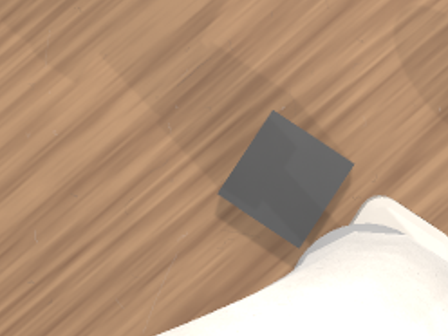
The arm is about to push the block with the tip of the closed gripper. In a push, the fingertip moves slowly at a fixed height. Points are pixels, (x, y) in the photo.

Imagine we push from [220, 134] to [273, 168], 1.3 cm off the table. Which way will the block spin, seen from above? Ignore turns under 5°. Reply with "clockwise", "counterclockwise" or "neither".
neither
